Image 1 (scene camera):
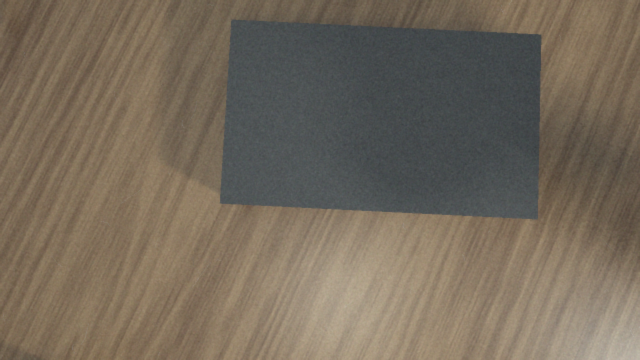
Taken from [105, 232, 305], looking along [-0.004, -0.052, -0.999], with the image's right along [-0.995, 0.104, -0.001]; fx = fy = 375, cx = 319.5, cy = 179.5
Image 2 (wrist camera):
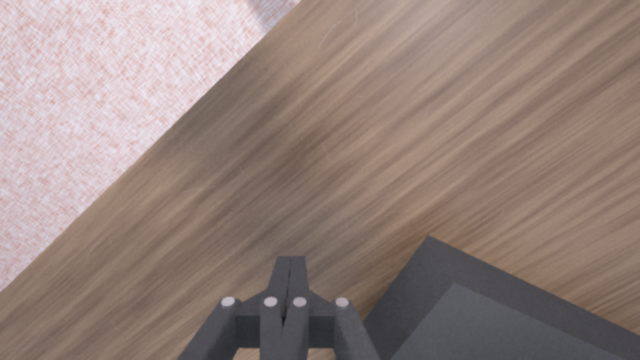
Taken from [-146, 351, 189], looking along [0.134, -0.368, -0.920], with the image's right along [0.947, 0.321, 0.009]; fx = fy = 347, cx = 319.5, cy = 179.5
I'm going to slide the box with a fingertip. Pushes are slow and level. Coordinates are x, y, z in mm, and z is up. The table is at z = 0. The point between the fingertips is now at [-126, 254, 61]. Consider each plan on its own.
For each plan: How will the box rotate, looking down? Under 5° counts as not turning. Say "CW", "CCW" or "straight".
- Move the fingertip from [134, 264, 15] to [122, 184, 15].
CW
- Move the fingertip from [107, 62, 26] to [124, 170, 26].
CCW
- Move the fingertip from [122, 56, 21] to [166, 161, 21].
CCW
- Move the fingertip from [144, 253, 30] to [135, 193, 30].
CW
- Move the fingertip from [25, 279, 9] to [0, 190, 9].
CCW
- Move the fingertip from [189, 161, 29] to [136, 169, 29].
straight
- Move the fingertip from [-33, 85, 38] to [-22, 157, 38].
CW
